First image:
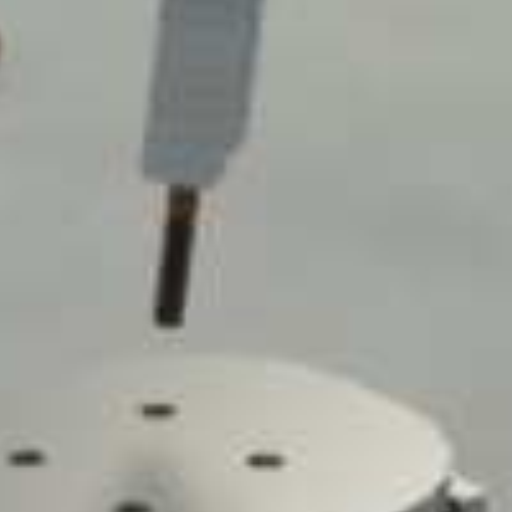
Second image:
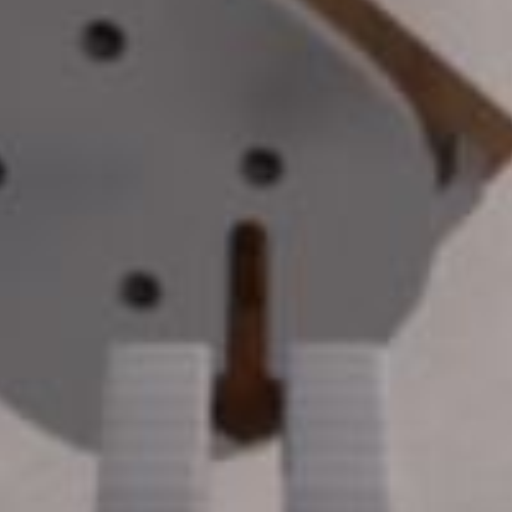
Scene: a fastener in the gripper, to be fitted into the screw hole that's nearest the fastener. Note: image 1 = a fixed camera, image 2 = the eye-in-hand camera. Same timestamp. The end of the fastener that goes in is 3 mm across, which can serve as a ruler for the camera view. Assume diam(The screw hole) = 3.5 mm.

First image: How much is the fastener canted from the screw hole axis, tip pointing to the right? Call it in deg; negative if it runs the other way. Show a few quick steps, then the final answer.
Tip at x=167, y=323
10 mm back along its center line: x=180, y=221
If it were straight, that would be at x=166, y=224
The difference has a component of 14.5 px to the right
At about 10.92 px/mm, that's 14.5 / 10.92 = 1.3 mm
Its rear end leans asin(1.3 / 10) = 7° that way, so its tip points to the left
Answer: -7
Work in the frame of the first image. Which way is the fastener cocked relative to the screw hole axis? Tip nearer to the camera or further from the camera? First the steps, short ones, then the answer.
Tip at x=167, y=323
10 mm back along its center line: x=180, y=221
If it were straight, that would be at x=166, y=224
The difference has a component of 3.4 px further from the camera
At about 4.1 px/mm, that's 3.4 / 4.1 = 0.8 mm
Its rear end leans asin(0.8 / 10) = 5° that way, so its tip points nearer to the camera
Answer: Nearer
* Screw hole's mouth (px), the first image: x=157, y=410
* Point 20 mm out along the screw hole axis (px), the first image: x=154, y=212
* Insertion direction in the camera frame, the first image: [0.05, 0.91, 0.41]
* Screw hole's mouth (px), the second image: x=261, y=167
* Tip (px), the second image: x=248, y=235
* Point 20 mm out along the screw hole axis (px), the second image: x=230, y=299
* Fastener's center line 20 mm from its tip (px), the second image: x=246, y=411
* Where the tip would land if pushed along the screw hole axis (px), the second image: x=261, y=179
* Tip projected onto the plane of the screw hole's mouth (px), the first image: x=168, y=411
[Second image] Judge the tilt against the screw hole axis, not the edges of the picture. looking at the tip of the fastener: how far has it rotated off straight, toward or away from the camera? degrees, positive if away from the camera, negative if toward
-5°
